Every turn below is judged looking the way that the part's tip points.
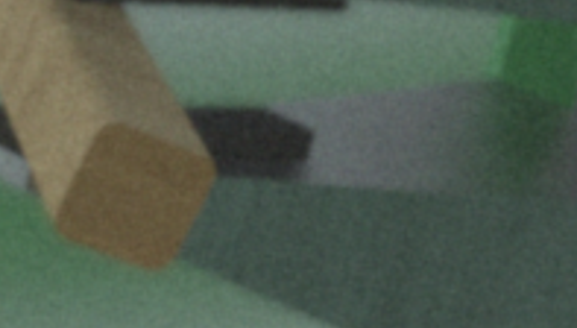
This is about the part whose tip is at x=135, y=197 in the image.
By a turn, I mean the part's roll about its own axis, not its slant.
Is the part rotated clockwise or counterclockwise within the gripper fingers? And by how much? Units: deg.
Counterclockwise, 11 deg

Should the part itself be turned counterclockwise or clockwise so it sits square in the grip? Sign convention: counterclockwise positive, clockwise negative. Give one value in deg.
-11
